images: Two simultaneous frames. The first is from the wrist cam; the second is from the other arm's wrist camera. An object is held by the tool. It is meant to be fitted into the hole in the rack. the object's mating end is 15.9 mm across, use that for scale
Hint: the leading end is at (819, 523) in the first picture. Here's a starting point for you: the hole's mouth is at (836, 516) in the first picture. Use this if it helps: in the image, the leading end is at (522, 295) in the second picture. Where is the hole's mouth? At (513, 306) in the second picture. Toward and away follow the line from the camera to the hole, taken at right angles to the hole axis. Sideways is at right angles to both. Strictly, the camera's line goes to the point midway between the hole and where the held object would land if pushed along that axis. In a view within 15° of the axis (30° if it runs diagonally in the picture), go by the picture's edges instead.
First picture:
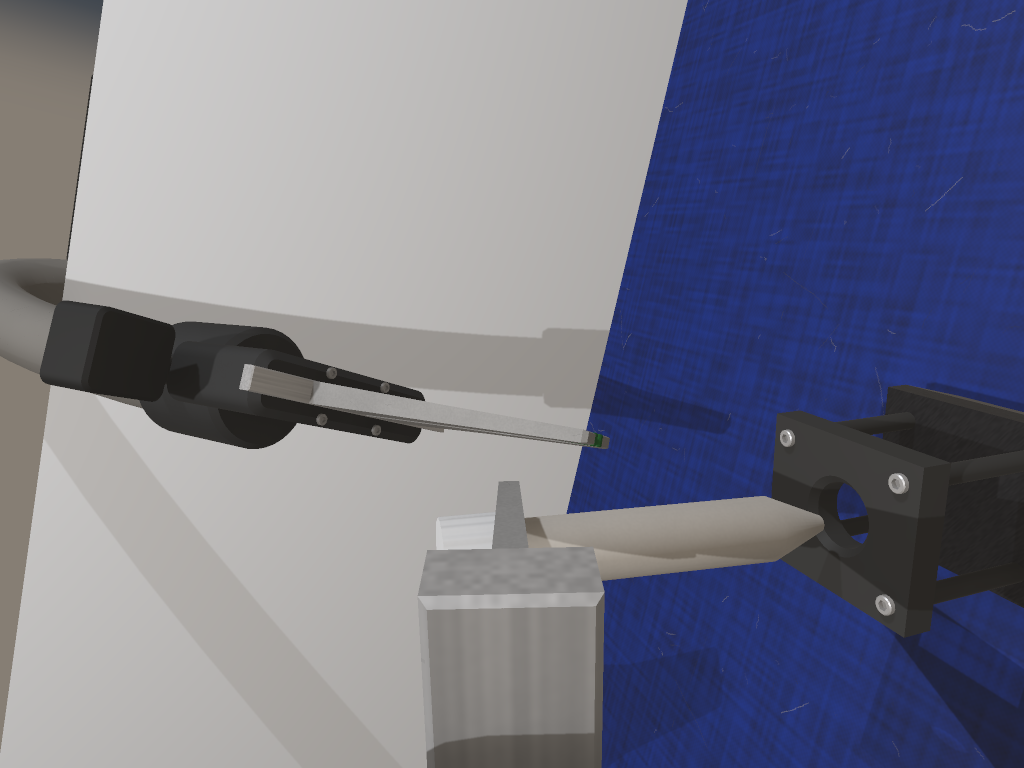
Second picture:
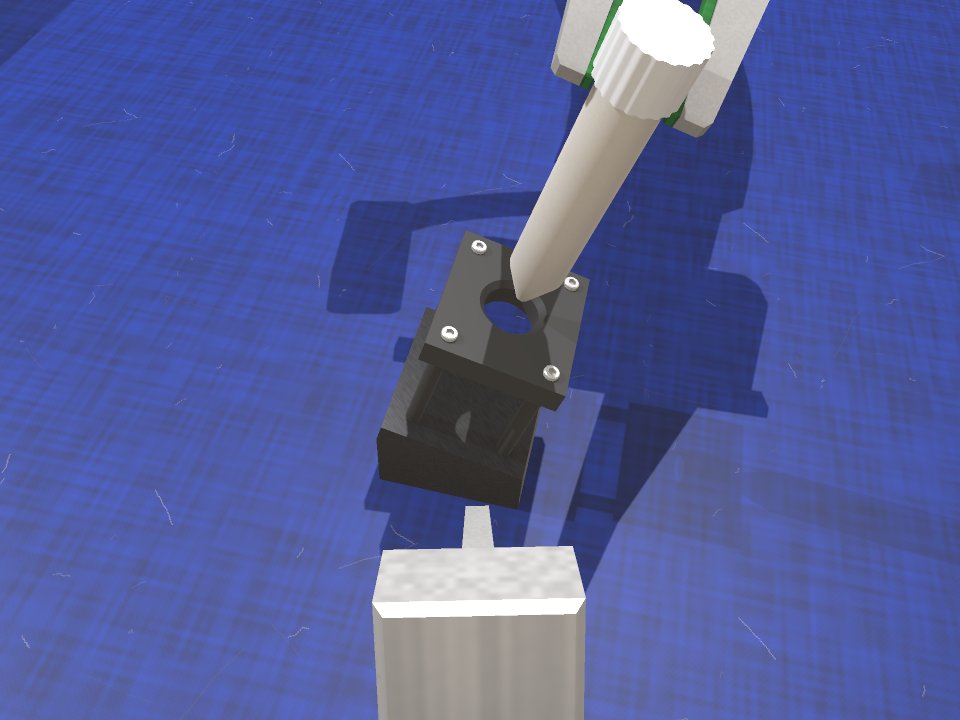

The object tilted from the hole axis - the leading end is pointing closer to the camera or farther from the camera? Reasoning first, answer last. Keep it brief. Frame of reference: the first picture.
Leading end at (819, 523)
50 mm back along its center line: (630, 542)
If it were straight, that would be at (642, 557)
The difference has a component of 11.1 px farther from the camera
At about 1.94 px/mm, that's 11.1 / 1.94 = 5.7 mm
Its rear end leans asin(5.7 / 50) = 7° that way, so its leading end points closer to the camera
Final answer: Closer
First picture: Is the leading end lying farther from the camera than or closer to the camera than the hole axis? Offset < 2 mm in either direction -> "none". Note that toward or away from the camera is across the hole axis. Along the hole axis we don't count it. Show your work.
The first picture: leading end at (819, 523), hole at (836, 516)
The second picture: leading end at (522, 295), hole at (513, 306)
Let g be the gap along the axis, d the offset away from the first picture's camera, and s the offset downward in the first picture
s ≈ 0.8 mm
In the first picture it looks 4.4 mm out along the axis: 0.76 g + 0.66 d = 4.4
In the second picture it looks 4.0 mm out along the axis: 0.7 g - 0.56 d + 0.44 s = 4.0
Solving: g = 5.5 mm, d = 0.3 mm
Final answer: none
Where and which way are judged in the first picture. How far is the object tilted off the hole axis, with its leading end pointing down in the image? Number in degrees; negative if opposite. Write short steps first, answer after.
Leading end at (819, 523)
50 mm back along its center line: (630, 542)
If it were straight, that would be at (642, 557)
The difference has a component of 17.7 px up in the image
At about 4.45 px/mm, that's 17.7 / 4.45 = 4.0 mm
Its rear end leans asin(4.0 / 50) = 5° that way, so its leading end points down in the image
Final answer: 5
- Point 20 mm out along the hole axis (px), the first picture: (771, 528)
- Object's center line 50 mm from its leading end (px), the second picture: (584, 181)
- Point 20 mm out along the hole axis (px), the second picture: (537, 261)
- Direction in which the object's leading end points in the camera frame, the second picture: [-0.25, 0.47, 0.85]
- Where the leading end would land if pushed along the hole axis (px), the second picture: (516, 307)
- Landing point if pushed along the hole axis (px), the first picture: (836, 519)
